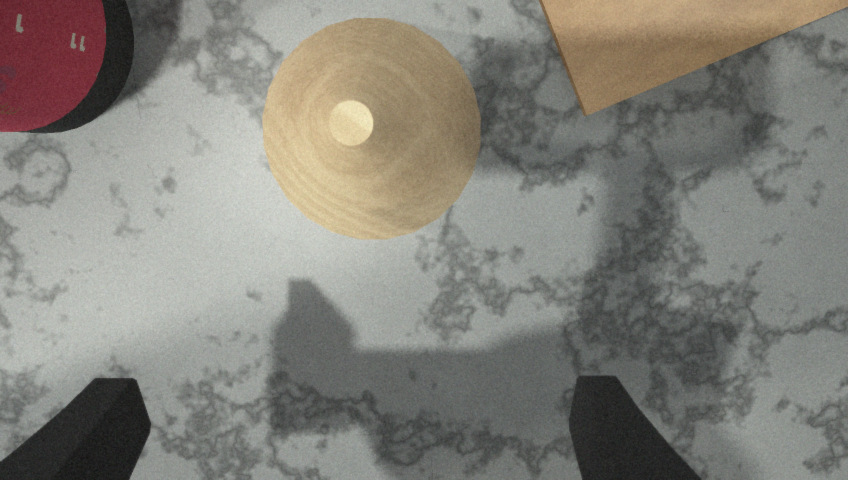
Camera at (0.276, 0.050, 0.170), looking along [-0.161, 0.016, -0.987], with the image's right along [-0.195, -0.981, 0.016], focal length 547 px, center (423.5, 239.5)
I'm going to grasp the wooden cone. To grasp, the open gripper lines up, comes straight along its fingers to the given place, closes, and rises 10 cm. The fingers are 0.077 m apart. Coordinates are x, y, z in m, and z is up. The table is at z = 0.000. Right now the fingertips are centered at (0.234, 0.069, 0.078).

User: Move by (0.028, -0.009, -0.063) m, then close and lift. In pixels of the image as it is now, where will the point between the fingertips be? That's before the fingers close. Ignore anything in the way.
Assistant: (393, 206)

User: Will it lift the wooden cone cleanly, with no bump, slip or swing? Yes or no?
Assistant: No

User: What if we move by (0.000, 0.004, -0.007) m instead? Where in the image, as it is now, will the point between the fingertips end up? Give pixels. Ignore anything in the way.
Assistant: (342, 388)

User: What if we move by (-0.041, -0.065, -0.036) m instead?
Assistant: (658, 437)

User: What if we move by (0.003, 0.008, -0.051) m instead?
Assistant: (345, 310)

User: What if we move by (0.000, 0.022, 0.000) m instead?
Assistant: (242, 424)

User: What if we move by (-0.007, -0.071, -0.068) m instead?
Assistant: (616, 275)

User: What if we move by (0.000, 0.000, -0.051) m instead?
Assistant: (378, 316)
